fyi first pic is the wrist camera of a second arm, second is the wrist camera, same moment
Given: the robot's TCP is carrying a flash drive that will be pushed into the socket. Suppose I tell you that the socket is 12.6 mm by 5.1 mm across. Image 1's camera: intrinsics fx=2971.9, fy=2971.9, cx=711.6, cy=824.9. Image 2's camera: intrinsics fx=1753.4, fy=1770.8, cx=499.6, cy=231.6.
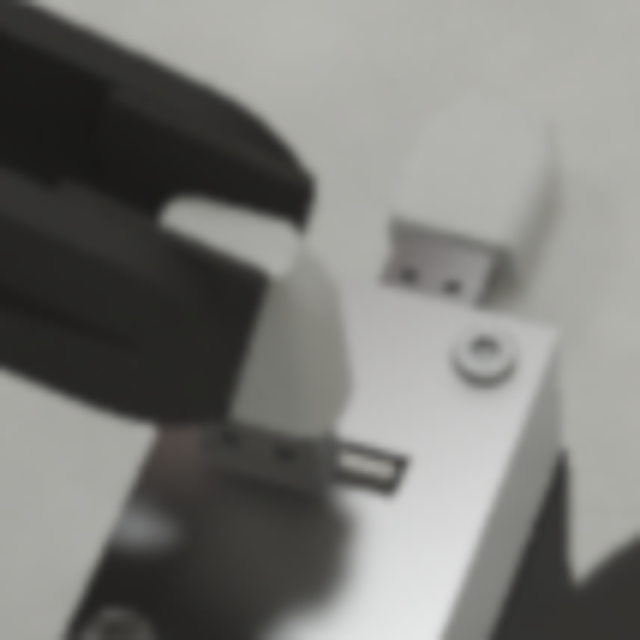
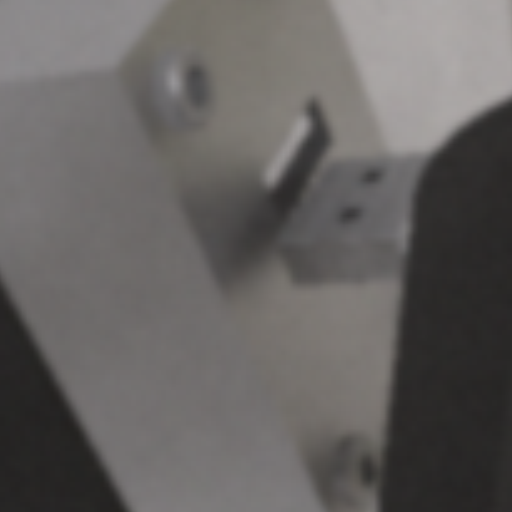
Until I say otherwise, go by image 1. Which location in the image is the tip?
(274,461)
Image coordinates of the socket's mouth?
(340,461)
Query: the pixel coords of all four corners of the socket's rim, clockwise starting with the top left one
(286,423), (413,457), (395,500), (267,466)
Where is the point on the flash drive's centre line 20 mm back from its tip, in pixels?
(247,332)
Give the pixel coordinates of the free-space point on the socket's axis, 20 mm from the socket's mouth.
(320,333)
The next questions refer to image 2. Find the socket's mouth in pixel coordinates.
(299,158)
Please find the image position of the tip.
(309,221)
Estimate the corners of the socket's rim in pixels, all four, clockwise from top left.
(314,92), (334,140), (283,227), (261,177)
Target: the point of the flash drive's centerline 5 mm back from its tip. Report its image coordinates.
(363,218)
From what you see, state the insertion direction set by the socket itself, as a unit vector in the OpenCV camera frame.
[-0.92, 0.07, 0.38]
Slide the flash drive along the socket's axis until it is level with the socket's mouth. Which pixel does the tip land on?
(289,223)
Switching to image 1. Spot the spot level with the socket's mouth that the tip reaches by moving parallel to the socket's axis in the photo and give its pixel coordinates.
(276,473)
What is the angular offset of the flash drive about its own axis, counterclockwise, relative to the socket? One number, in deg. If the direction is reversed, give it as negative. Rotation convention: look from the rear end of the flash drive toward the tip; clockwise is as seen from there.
-1
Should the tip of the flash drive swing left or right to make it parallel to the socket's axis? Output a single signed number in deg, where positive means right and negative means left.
-1
